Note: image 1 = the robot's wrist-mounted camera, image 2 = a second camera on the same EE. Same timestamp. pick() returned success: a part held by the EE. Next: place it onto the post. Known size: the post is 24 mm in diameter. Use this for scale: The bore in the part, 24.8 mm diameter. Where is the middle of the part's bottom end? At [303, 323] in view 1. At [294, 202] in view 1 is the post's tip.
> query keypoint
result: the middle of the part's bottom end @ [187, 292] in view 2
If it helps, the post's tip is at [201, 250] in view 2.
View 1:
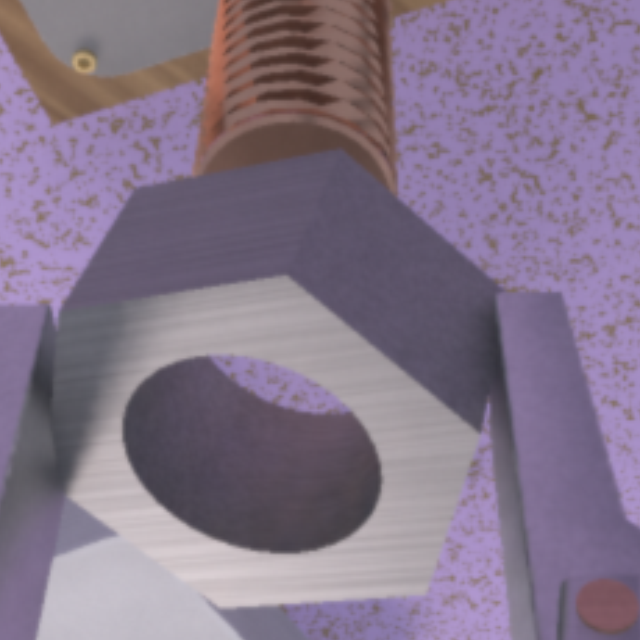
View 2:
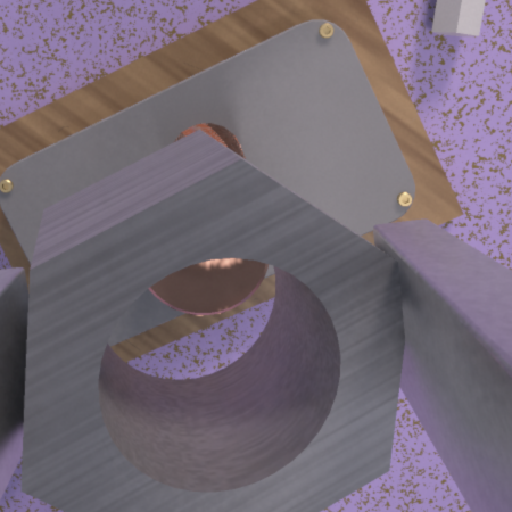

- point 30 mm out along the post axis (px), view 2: [197, 335]
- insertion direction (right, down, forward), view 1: [0.00, -0.64, 0.77]
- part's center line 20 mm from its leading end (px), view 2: [222, 375]
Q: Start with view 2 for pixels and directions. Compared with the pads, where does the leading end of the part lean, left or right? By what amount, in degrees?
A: left, 12.4°
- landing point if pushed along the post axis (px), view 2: [191, 246]
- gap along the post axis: 19.5 mm
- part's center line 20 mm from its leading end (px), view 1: [251, 456]
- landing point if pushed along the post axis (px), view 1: [308, 208]
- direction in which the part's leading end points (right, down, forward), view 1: [0.22, -0.58, 0.78]
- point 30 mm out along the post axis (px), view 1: [285, 387]
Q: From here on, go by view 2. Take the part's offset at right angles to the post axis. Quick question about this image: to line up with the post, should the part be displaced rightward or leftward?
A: It should be displaced rightward.
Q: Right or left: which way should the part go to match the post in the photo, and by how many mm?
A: Right, 1.7 mm
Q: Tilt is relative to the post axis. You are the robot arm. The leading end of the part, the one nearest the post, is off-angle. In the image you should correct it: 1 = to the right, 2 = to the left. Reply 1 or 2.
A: 1
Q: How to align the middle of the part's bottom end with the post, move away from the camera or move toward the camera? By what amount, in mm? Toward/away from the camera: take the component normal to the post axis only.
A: away, 0.7 mm
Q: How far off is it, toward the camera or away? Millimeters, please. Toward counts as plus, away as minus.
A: +0.7 mm
